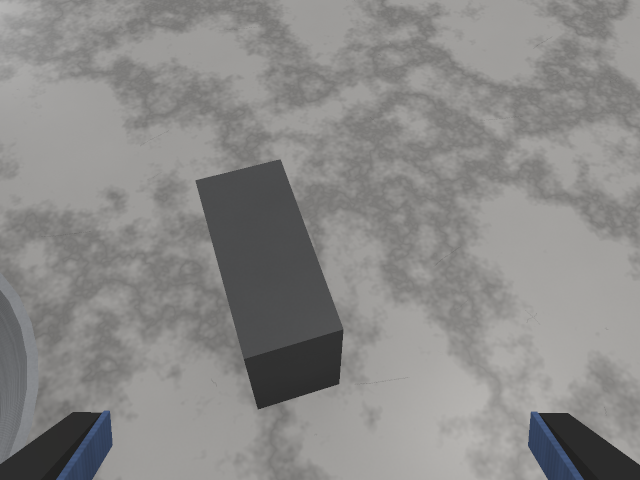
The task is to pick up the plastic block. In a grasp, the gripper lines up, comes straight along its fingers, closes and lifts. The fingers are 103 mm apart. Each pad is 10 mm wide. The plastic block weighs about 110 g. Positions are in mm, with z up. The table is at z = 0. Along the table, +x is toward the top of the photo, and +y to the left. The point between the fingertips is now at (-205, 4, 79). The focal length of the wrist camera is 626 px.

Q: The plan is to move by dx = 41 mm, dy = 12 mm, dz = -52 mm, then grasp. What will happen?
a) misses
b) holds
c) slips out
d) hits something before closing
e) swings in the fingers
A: b

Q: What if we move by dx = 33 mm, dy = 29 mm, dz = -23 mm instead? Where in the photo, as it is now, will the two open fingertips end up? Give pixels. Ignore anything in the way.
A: (57, 340) and (394, 341)

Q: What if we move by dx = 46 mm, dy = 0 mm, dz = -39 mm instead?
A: (168, 323) and (472, 323)

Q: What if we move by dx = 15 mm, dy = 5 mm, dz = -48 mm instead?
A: (147, 420) and (463, 421)

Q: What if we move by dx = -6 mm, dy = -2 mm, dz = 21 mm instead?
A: (90, 426) and (573, 427)

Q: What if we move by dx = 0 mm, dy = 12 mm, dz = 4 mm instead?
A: (58, 423) and (483, 424)
